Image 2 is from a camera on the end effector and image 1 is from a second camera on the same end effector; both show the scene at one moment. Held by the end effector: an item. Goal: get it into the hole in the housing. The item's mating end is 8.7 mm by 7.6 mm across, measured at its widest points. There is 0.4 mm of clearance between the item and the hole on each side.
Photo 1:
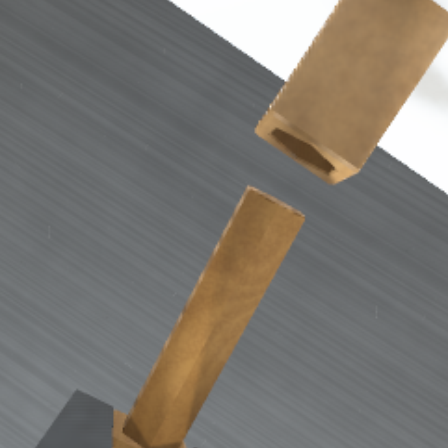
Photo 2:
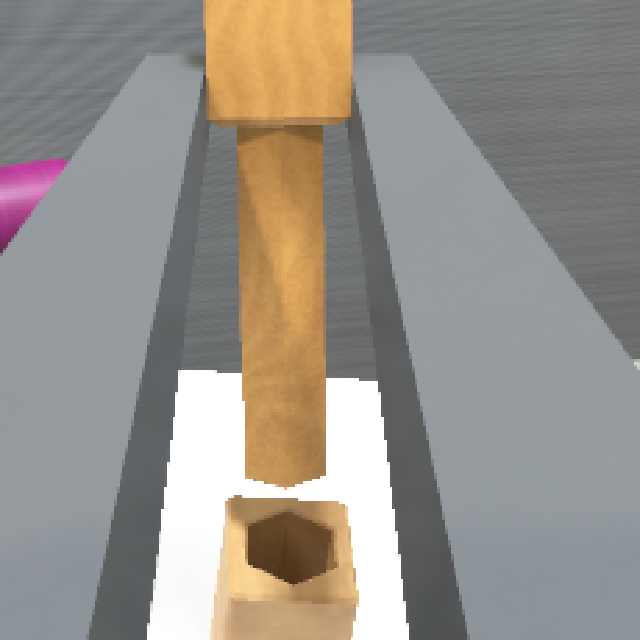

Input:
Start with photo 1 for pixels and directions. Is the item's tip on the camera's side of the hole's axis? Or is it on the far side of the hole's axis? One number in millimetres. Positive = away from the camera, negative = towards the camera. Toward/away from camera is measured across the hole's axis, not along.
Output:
4.2
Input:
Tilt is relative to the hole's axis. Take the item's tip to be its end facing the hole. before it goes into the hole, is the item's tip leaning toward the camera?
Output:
yes
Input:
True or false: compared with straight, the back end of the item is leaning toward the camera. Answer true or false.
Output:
false
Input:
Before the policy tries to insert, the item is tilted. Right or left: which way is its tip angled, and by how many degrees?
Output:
Left, 5 degrees
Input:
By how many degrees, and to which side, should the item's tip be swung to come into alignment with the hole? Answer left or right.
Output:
5 degrees, right
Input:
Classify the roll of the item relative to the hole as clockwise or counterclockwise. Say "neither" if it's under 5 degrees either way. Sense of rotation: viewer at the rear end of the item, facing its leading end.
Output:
neither
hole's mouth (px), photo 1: (302, 152)
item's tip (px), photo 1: (276, 200)
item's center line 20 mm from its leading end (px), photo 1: (200, 343)
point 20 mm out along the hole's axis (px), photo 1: (206, 297)
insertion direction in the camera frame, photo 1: [0.55, -0.83, -0.11]
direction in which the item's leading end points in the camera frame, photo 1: [0.44, -0.84, -0.33]
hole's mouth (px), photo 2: (290, 544)
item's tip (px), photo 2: (284, 467)
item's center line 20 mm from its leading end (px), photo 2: (281, 266)
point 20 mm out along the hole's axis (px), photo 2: (316, 369)
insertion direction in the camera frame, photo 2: [-0.11, 0.91, 0.41]
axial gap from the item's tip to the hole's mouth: 5.5 mm
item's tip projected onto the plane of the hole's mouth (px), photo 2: (278, 512)
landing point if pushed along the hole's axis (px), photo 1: (302, 161)
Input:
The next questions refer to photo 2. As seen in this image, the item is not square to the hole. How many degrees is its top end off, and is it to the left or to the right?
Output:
8 degrees, to the left
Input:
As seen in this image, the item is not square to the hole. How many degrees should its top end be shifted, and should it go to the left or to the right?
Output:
8 degrees, to the right
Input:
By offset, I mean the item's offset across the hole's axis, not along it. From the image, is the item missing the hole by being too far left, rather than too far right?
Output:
Yes
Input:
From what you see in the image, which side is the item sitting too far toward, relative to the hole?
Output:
The left
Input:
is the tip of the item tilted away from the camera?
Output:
no
